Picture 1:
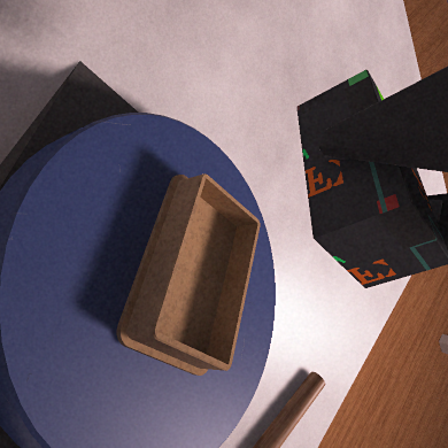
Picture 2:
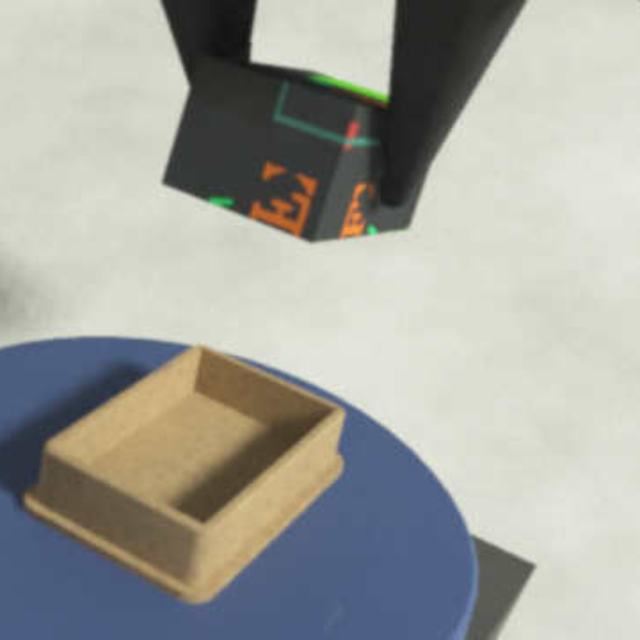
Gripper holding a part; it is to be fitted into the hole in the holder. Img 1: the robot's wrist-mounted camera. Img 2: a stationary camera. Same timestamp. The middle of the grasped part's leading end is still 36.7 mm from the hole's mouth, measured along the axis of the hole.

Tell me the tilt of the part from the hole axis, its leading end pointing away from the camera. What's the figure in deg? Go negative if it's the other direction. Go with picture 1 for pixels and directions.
-8
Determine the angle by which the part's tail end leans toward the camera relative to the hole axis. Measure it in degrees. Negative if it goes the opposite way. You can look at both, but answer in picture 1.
-8
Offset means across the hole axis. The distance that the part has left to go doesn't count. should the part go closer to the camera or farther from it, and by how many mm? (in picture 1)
closer to the camera, 10 mm
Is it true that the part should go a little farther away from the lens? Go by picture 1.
No
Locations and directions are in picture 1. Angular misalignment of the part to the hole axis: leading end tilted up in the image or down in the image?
down
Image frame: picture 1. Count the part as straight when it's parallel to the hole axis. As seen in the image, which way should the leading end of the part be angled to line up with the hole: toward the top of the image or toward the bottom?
top
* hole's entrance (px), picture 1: [216, 268]
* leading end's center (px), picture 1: [328, 192]
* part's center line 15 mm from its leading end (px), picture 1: [378, 171]
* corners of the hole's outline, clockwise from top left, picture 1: [206, 178], [258, 223], [228, 364], [158, 332]
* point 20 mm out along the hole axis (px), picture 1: [269, 262]
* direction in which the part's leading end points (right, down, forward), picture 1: [-0.82, 0.39, 0.43]
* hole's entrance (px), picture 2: [202, 426]
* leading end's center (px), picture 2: [292, 208]
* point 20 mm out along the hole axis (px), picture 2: [222, 328]
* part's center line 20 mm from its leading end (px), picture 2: [326, 101]
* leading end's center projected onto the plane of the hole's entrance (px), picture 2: [253, 384]
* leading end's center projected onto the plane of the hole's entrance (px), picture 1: [229, 212]
